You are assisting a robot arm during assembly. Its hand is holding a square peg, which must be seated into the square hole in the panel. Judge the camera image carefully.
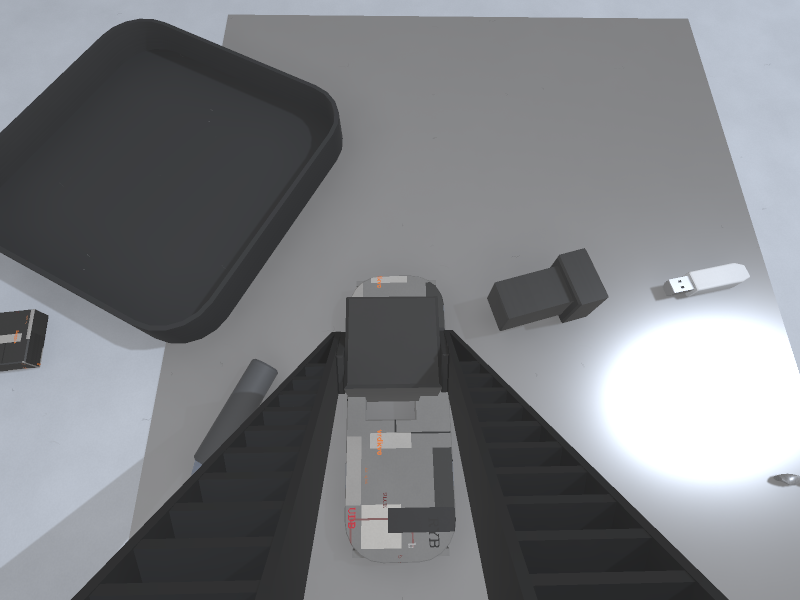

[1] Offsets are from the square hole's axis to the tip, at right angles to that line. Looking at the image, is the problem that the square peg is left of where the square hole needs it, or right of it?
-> It's right of it.

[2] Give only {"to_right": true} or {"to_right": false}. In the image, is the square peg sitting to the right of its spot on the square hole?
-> {"to_right": true}

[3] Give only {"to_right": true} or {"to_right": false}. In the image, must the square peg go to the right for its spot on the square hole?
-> {"to_right": false}
